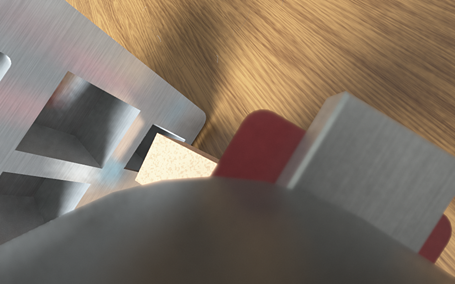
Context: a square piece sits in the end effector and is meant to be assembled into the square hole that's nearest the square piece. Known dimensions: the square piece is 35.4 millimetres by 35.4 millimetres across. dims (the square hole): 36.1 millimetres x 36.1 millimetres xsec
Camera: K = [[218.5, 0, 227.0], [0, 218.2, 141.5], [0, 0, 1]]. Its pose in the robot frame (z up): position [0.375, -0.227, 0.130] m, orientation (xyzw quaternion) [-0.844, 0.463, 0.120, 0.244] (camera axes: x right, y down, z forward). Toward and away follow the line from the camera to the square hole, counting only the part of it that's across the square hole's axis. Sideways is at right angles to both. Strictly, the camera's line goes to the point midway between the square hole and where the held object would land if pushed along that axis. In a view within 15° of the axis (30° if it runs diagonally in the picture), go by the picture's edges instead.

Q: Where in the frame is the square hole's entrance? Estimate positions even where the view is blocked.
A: [157, 152]
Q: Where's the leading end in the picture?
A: [162, 159]
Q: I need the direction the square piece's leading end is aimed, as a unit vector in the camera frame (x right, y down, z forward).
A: [-0.83, -0.38, 0.40]
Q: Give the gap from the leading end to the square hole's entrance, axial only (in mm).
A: 8.2 mm
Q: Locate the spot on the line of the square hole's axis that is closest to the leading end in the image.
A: [163, 158]
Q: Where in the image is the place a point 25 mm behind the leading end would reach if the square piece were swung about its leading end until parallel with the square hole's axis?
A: [183, 177]
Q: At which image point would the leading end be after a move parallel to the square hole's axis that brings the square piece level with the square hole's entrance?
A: [156, 154]
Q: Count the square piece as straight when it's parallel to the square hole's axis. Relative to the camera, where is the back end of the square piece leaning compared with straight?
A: Away from the camera
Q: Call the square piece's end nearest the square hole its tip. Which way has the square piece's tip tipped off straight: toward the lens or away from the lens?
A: Toward the lens, by 5°.
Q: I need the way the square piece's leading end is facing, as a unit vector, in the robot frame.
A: [-0.12, 0.98, 0.13]
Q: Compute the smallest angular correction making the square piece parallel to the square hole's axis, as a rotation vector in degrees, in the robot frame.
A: [-7, 0, -7]
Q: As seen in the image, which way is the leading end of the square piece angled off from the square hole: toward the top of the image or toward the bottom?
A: bottom
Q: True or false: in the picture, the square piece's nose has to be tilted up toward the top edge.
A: True
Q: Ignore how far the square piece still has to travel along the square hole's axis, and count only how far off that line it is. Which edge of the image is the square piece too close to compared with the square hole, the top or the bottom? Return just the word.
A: bottom
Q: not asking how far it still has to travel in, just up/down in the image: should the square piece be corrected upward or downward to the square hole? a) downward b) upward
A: b
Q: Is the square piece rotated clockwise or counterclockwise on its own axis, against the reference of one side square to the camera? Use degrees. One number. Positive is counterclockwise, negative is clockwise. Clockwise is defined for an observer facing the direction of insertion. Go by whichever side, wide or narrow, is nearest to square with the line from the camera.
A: 12
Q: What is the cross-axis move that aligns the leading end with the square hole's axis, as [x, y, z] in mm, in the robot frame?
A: [1.2, 0.0, -0.1]
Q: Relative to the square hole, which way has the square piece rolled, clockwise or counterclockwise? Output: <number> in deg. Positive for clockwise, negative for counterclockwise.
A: -4
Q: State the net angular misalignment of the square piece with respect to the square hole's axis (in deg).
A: 10°
